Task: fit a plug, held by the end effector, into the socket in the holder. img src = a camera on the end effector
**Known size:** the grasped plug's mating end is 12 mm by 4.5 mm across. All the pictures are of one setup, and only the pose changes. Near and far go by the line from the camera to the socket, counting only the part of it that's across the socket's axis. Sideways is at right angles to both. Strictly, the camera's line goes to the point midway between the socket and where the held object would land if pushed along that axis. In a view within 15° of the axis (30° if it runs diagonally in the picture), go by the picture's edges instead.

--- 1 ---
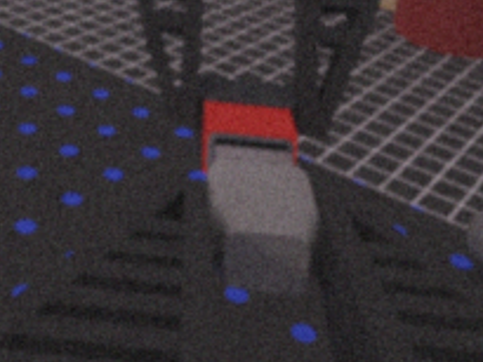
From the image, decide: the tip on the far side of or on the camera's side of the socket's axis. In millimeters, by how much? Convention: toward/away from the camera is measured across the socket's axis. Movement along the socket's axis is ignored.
0 mm
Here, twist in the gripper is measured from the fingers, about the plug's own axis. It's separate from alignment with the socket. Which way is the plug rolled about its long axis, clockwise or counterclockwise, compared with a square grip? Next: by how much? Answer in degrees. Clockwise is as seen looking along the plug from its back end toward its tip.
0°
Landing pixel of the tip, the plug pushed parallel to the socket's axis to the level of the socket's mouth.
(250, 155)

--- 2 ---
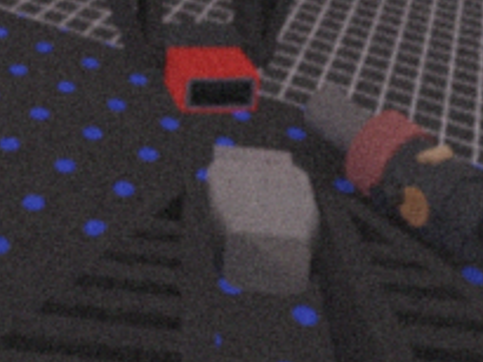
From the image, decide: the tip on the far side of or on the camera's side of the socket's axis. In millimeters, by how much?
3 mm to the camera's side
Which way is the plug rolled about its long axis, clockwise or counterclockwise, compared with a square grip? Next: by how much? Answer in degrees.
0°
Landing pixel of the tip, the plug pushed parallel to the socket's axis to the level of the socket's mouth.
(204, 89)

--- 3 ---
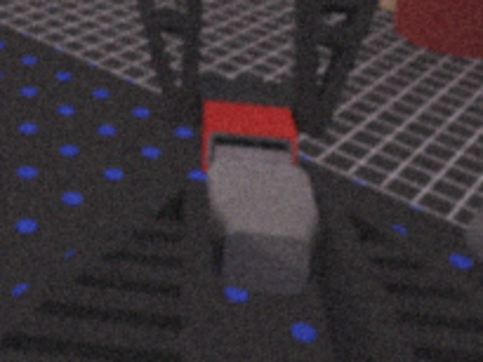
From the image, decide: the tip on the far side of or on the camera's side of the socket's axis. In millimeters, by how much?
0 mm
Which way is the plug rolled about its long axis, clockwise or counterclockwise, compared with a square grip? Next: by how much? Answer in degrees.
0°
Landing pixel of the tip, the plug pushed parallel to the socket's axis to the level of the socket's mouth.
(250, 154)

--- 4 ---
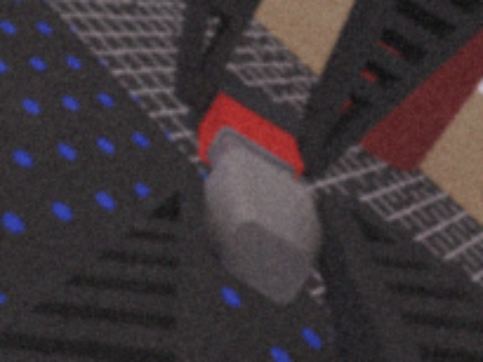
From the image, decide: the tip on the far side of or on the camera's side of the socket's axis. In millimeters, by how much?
0 mm
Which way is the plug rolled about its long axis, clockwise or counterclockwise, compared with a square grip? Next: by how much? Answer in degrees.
27° clockwise
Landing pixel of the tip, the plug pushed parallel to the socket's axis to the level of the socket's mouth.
(250, 162)

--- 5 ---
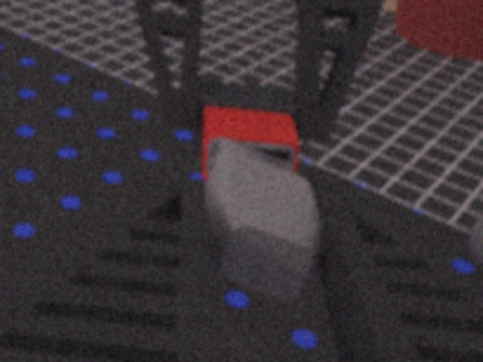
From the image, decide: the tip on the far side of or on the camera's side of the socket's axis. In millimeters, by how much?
0 mm
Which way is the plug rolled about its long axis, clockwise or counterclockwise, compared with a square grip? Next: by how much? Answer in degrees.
15° clockwise
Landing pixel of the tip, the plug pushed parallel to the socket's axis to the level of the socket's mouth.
(251, 161)

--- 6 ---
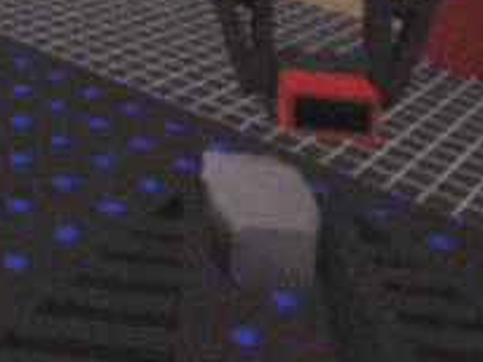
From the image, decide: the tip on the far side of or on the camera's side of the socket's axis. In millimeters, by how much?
3 mm to the far side
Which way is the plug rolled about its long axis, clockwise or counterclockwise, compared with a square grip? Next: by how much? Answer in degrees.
0°
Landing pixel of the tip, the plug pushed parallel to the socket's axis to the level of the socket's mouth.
(238, 159)

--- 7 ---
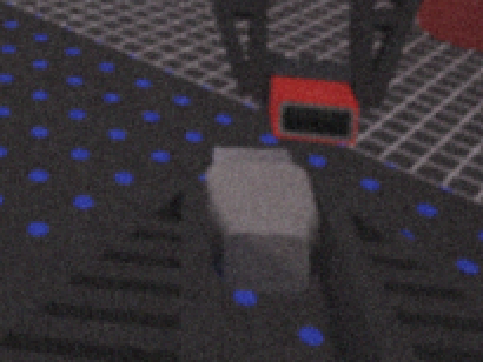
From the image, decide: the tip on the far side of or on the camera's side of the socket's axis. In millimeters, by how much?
5 mm to the camera's side
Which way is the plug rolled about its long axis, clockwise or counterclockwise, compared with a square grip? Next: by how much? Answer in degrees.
4° counterclockwise
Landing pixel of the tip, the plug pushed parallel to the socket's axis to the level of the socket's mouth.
(244, 109)

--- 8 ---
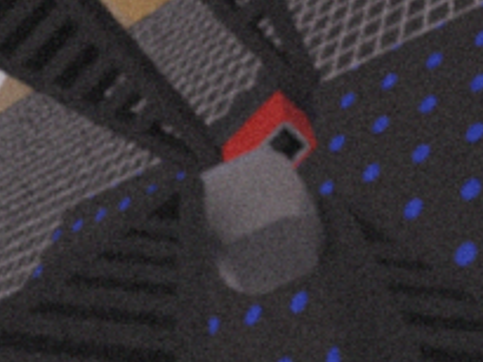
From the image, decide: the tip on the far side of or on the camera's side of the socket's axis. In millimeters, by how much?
3 mm to the camera's side
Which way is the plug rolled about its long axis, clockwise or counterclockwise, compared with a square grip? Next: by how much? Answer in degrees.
29° counterclockwise
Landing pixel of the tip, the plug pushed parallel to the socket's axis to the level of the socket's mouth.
(237, 145)
